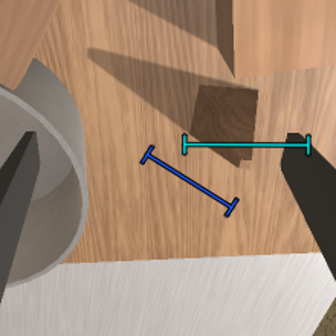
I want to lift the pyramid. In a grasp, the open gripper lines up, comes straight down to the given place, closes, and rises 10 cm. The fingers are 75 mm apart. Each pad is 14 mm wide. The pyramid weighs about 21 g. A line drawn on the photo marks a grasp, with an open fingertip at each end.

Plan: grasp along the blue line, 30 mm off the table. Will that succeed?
No.
